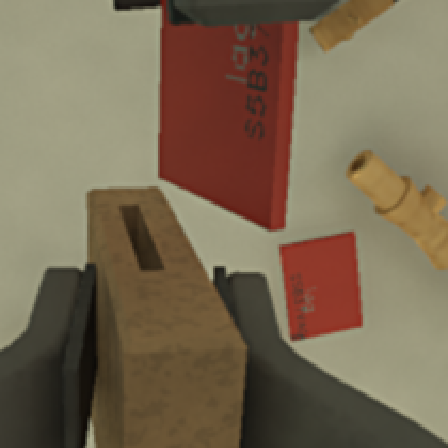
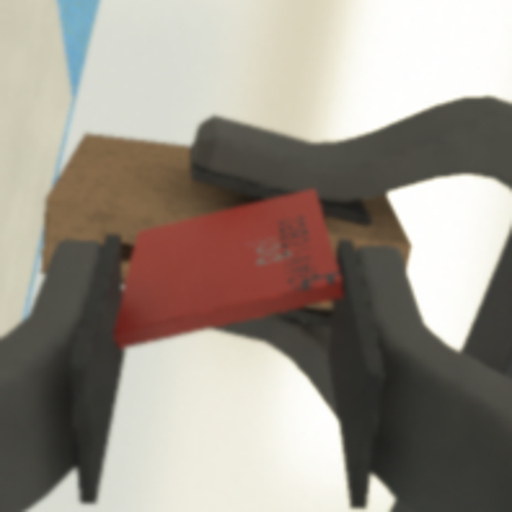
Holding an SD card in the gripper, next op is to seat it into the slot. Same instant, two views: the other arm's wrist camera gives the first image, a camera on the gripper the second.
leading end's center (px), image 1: (215, 201)
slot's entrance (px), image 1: (139, 234)
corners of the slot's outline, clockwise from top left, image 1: (117, 205), (138, 204), (165, 270), (140, 271)
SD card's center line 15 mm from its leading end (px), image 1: (221, 76)
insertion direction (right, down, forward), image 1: [-0.01, 0.90, 0.44]
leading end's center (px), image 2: (227, 217)
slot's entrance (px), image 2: (197, 261)
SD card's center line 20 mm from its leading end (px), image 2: (228, 272)
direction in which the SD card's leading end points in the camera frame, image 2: [0.01, -0.38, 0.92]
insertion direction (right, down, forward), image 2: [0.02, -0.38, 0.92]
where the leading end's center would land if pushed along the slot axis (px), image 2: (228, 205)
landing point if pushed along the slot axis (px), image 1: (213, 240)

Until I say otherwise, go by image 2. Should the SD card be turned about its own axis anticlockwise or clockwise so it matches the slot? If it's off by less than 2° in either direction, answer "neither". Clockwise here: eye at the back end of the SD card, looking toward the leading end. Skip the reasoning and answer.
clockwise

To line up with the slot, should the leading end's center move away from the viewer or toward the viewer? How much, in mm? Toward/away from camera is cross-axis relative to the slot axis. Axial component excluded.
8.5 mm away

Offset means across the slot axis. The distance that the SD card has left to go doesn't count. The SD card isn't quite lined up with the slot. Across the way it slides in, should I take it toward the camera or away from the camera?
away

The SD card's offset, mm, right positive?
3.8 mm

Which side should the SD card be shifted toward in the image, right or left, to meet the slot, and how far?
Left, 3.8 mm

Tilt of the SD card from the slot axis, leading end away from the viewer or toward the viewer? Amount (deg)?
0°

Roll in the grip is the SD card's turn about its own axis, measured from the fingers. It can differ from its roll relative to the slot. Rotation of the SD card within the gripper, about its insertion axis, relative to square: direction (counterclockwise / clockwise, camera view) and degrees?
counterclockwise, 15°

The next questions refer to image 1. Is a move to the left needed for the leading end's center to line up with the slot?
yes

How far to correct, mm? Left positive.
9.2 mm
